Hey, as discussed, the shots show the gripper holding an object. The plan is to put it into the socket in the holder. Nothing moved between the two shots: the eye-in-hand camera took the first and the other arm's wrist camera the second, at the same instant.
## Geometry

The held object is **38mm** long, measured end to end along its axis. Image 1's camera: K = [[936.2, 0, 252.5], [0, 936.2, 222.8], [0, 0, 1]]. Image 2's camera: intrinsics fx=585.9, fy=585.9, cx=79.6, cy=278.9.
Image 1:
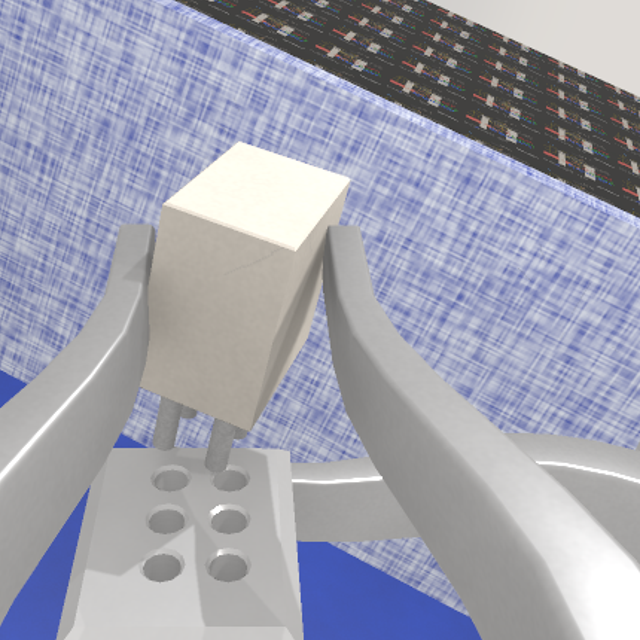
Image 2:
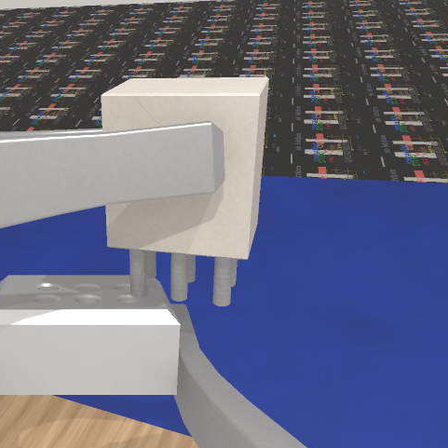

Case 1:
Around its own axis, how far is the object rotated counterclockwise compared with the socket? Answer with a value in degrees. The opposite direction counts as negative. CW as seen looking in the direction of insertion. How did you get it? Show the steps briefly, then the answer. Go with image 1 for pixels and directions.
Across its tip, its midline runs from (179, 409) to (243, 435)
Matched to the socket, that would run from (176, 416) to (245, 427)
So it's rolled about 21° clockwise
Answer: -21
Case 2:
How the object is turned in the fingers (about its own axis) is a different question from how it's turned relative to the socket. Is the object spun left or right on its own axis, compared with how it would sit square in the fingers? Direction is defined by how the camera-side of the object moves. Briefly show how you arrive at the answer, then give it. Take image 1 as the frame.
Across its tip, its midline runs from (179, 409) to (243, 435)
Square in the fingers, that would run from (176, 416) to (245, 427)
So it's rolled about 21° left
Answer: Left
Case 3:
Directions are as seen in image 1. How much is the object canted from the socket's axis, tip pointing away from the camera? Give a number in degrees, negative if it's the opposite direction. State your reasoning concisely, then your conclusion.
If it were straight, the object would be seen about 54° from end-on
It's seen about 51° from end-on
Its back end leans 54 - 51 = 3° towards the camera, so its tip points away from the camera
Answer: 3
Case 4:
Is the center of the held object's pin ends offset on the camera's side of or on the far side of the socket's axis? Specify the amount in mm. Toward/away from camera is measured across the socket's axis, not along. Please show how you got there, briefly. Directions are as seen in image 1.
Image 1: tip at (211, 422), socket at (197, 518)
Image 2: tip at (183, 288), socket at (87, 292)
Let g be the gap along the axis, d the offset away from image 1's camera, and s the offset to the right in image 1
s ≈ 2.0 mm
In image 1 it looks 13.4 mm out along the axis: 0.75 g + 0.66 d - 0.01 s = 13.4
In image 2 it looks 18.9 mm across the axis (right is positive): 1.0 d + 0.06 s = 18.9
Solving: g = 1.4 mm, d = 18.8 mm
Answer: 18.8 mm to the far side
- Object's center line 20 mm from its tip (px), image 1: (236, 308)
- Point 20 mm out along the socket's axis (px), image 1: (195, 387)
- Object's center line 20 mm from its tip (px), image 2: (185, 190)
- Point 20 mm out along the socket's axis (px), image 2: (87, 192)
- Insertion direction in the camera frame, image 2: [0.00, 0.96, 0.27]
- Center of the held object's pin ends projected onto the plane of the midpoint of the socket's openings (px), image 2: (182, 294)
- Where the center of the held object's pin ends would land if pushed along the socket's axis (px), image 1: (211, 429)
